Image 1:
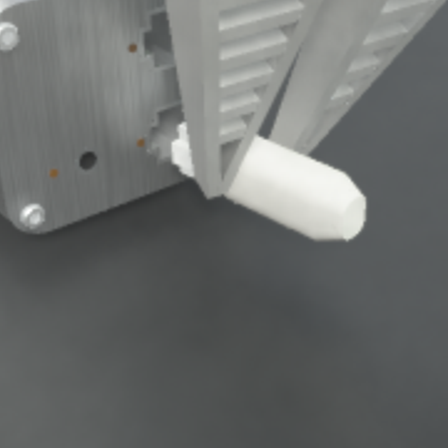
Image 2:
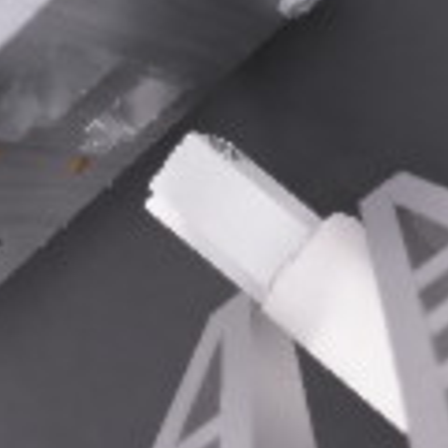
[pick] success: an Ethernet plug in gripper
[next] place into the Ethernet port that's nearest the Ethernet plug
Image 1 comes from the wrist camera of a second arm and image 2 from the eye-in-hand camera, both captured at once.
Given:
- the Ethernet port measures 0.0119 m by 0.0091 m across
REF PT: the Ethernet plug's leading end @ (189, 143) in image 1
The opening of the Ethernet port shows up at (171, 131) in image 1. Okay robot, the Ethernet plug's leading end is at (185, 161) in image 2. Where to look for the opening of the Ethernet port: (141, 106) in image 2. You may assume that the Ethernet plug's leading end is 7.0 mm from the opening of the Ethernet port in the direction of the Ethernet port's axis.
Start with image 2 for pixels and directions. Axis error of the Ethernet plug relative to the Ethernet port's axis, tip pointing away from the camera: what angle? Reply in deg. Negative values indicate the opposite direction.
2
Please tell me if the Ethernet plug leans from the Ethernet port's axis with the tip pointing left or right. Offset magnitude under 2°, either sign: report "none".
left
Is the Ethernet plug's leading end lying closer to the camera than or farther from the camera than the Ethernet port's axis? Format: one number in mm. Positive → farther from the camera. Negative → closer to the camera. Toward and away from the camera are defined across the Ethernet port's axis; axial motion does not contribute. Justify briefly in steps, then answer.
Image 2: tip at (185, 161), Ethernet port at (141, 106)
Image 1: tip at (189, 143), Ethernet port at (171, 131)
Let g be the gap along the axis, d the offset away from image 2's camera, and s the offset to the right in image 2
s ≈ 0.0 mm
In image 2 it looks 6.8 mm out along the axis: 0.96 g + 0.27 d = 6.8
In image 1 it looks 0.0 mm across the axis (down is positive): 0.84 d - 0.55 s = 0.0
Solving: g = 7.1 mm, d = 0.0 mm
Answer: 0.0
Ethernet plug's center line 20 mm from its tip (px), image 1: (255, 173)
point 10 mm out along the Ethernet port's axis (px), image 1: (197, 148)
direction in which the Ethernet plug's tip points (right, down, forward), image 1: [-0.76, -0.40, 0.51]
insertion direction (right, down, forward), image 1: [-0.63, -0.47, 0.62]
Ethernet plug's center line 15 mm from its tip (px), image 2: (303, 259)
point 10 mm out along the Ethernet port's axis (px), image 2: (205, 184)
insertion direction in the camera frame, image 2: [-0.62, -0.76, 0.19]
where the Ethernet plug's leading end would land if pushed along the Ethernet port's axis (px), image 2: (141, 106)
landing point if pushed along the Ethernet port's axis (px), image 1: (171, 131)
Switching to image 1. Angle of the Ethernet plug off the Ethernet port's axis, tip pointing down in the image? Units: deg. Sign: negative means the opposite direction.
7
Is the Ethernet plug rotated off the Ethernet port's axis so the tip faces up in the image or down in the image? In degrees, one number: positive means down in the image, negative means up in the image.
7
